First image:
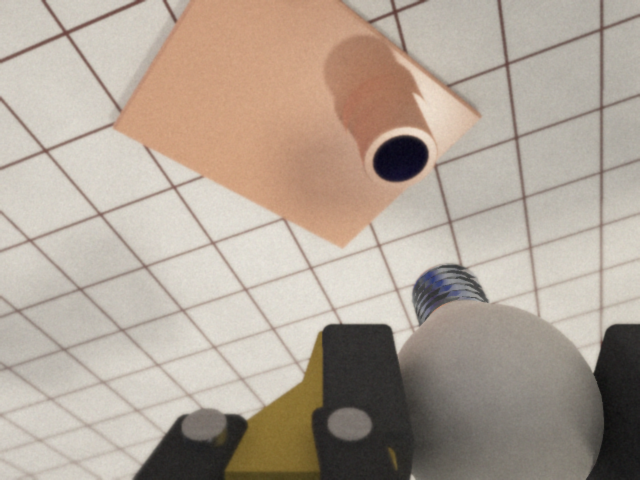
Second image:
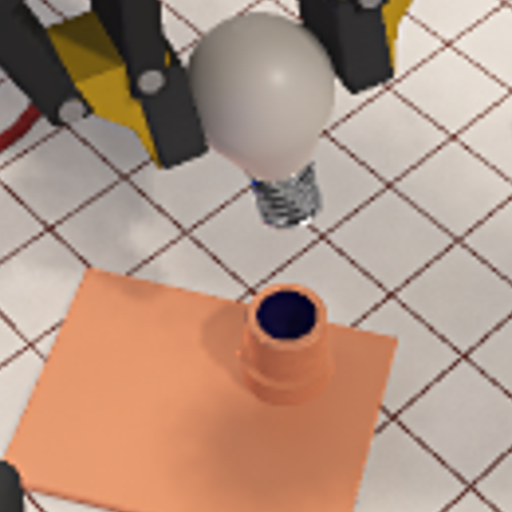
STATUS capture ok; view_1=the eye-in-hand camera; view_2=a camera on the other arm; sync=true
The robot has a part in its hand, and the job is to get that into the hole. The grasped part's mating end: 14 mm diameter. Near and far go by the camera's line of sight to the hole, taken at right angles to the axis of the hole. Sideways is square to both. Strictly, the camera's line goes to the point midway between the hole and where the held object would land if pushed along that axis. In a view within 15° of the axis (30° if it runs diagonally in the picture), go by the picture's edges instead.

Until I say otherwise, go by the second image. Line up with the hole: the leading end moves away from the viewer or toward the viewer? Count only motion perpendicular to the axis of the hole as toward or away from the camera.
Away

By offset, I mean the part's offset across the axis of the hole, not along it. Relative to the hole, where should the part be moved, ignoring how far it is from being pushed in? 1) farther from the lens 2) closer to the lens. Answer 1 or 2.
1

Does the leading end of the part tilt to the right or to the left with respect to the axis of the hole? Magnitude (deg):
Right, 12°

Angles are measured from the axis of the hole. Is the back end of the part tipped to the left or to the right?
left

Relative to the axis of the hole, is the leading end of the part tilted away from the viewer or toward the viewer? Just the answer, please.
Toward

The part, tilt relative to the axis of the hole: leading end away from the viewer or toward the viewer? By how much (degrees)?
Toward, 13°
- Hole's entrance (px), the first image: (400, 159)
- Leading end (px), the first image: (445, 291)
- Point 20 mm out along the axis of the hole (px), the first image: (419, 209)
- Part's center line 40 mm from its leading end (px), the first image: (505, 450)
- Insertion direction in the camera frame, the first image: [-0.11, -0.68, 0.73]
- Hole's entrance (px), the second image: (286, 315)
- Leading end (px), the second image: (291, 210)
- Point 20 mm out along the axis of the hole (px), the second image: (287, 266)
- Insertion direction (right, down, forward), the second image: [-0.04, 0.59, 0.81]
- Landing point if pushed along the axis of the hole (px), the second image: (289, 321)
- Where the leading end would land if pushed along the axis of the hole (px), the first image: (399, 165)

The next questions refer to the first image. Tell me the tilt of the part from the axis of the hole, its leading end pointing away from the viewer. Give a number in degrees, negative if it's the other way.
17
